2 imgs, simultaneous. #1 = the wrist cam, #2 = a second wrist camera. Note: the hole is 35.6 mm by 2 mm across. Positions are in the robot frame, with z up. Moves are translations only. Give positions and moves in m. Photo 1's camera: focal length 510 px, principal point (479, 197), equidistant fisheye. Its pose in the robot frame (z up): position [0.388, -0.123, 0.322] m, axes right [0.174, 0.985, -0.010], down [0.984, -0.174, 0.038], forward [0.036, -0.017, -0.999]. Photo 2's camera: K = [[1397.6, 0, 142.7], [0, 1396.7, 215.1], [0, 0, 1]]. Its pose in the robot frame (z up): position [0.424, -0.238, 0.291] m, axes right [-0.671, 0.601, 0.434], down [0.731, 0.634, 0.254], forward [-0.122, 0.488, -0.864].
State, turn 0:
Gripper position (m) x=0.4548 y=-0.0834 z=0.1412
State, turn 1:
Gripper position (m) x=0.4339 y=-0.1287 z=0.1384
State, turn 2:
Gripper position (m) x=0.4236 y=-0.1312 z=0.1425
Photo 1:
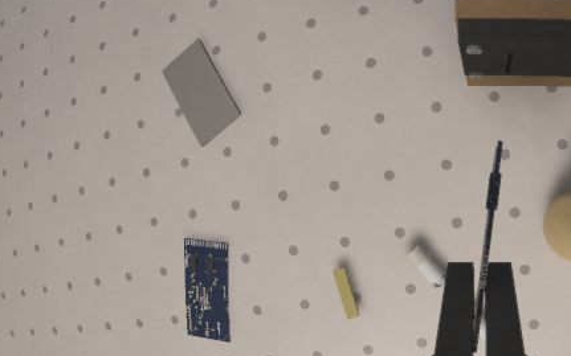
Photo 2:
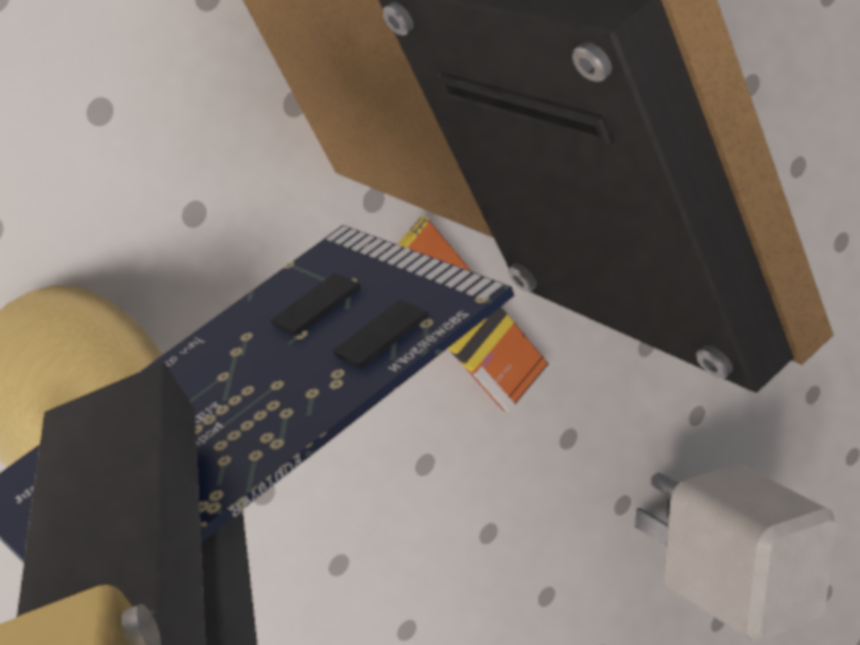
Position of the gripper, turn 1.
x=0.4339 y=-0.1287 z=0.1384
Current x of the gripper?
0.4236 m
